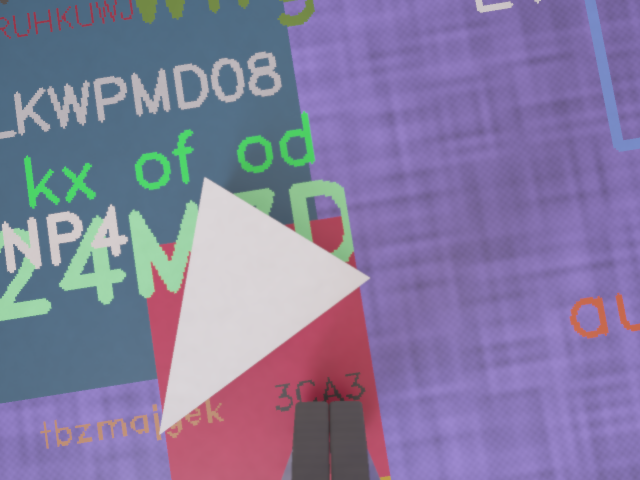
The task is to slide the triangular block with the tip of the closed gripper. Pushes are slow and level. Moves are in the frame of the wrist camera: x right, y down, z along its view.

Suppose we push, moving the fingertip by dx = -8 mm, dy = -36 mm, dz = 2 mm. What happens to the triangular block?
It slides, and turns counterclockwise by about 25° (seen from above).

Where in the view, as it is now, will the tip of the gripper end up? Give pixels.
(300, 291)

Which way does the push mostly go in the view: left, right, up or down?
up

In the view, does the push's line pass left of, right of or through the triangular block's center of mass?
Right of it
